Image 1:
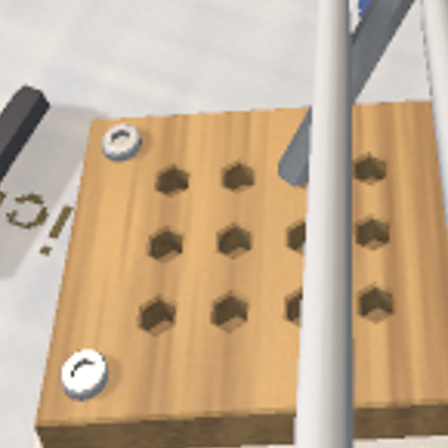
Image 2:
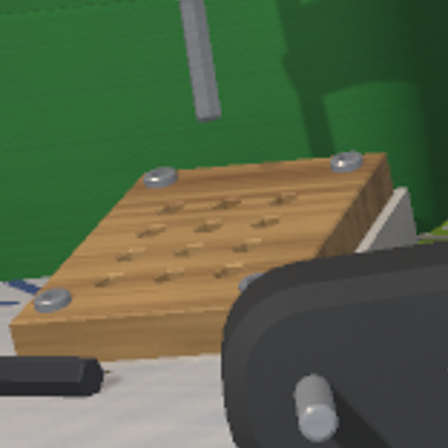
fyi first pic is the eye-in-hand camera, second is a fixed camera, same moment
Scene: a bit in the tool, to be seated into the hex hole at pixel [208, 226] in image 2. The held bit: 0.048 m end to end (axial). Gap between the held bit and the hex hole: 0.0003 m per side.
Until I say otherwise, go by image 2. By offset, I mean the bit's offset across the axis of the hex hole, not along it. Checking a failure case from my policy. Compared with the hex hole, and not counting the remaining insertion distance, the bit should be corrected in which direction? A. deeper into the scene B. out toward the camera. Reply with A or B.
A

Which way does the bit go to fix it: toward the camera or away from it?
Away from the camera, 1.7 mm.

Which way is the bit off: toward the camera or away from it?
Toward the camera, 1.7 mm.

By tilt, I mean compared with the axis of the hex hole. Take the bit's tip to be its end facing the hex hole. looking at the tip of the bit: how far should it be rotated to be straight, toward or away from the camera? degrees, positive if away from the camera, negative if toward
+29°

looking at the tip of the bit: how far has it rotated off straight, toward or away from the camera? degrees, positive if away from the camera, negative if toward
-29°

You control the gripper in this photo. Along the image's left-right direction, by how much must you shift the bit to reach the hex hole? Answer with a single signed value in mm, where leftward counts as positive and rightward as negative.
+3.9 mm

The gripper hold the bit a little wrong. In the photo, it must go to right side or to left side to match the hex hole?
Left side

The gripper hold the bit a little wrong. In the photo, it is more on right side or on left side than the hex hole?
Right side

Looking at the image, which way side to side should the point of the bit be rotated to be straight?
Right

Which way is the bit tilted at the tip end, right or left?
Left
